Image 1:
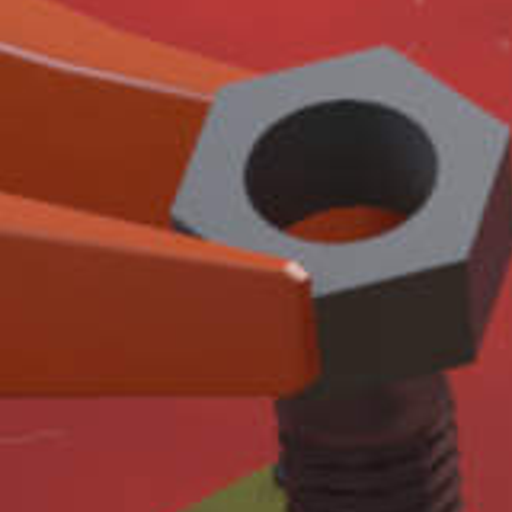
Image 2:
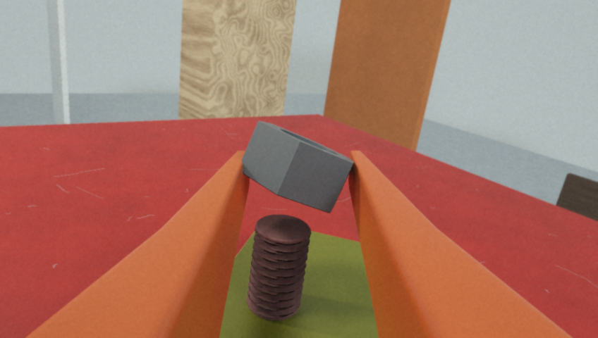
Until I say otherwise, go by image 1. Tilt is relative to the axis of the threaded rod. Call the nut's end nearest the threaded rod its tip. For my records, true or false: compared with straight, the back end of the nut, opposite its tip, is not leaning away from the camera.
True

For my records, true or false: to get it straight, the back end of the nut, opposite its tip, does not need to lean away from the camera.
False
